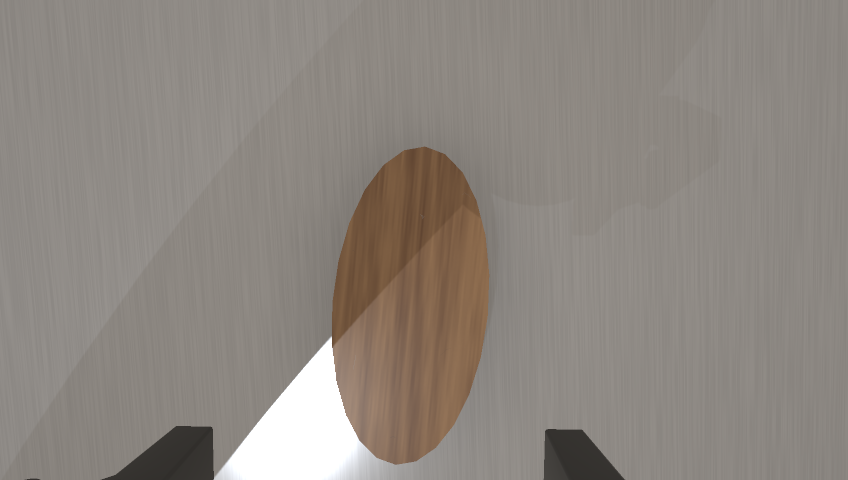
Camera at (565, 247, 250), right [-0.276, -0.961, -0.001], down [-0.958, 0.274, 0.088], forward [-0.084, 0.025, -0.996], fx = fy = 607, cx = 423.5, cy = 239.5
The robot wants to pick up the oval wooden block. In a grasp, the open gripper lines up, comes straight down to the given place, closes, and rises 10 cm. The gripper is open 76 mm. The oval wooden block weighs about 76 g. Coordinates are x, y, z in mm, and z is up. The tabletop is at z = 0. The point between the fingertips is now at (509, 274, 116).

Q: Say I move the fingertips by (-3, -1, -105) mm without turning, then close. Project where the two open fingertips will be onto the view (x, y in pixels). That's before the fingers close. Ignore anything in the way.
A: (307, 346) and (496, 347)

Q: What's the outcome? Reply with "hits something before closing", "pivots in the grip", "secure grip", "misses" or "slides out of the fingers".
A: secure grip

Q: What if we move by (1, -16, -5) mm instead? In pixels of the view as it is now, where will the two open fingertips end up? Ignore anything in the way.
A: (282, 421) and (602, 423)

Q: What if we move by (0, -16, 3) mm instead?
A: (278, 440) and (617, 442)
